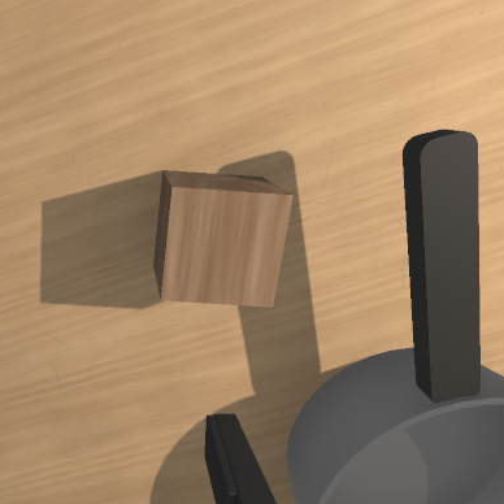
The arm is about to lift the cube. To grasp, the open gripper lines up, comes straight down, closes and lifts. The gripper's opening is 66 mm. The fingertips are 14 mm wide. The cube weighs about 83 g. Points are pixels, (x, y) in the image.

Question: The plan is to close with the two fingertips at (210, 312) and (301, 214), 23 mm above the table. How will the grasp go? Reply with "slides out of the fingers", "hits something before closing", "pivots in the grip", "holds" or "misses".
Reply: slides out of the fingers
